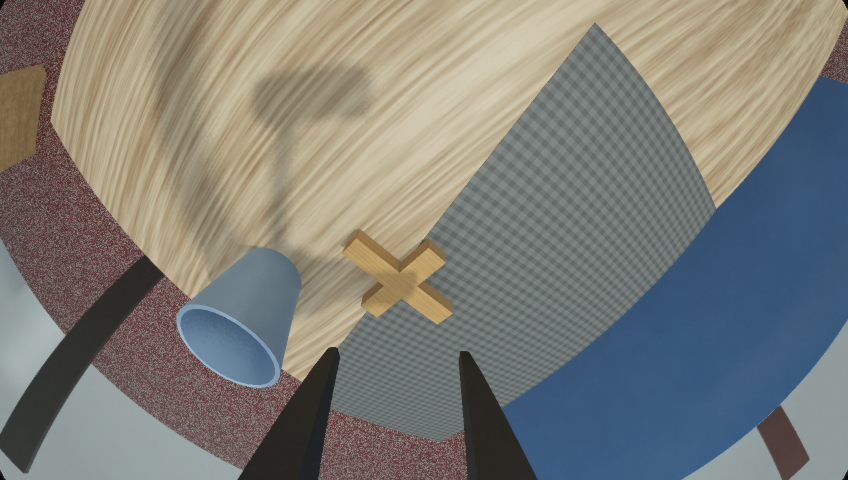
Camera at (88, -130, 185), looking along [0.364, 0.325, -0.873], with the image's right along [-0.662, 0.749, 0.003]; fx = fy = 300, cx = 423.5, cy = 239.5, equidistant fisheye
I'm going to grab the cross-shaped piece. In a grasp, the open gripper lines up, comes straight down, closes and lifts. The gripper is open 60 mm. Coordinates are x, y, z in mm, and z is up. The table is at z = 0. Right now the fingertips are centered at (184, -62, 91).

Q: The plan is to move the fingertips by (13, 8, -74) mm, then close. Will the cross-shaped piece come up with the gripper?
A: No

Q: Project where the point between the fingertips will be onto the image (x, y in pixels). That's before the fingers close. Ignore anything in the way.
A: (401, 286)

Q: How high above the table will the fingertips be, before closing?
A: 17 mm

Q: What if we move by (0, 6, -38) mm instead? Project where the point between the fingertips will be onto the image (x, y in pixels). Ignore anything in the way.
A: (410, 310)

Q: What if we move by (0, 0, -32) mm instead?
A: (401, 312)
